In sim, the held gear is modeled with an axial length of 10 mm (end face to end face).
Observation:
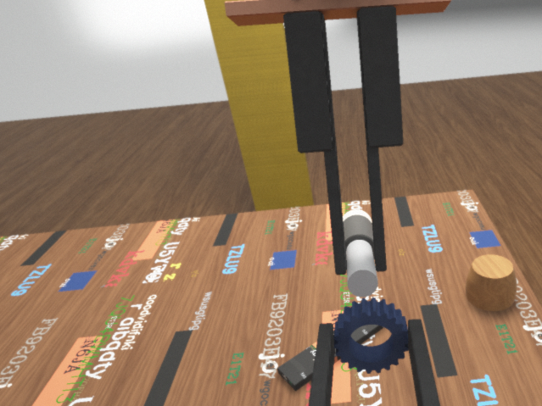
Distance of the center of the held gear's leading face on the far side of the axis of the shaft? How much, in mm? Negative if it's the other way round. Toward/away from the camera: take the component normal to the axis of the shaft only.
+7.9
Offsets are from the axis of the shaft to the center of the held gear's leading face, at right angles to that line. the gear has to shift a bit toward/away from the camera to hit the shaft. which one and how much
toward, 7.9 mm
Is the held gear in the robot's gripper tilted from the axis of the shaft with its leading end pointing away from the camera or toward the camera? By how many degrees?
toward, 3°
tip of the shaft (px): (362, 283)
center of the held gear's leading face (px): (370, 328)
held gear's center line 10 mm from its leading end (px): (371, 343)
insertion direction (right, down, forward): [-0.08, -0.35, 0.93]
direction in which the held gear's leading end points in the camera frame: [-0.04, -0.40, 0.91]
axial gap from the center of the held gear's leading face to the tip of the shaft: 24.8 mm
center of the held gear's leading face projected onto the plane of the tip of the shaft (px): (367, 298)
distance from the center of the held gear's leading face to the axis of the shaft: 8.0 mm
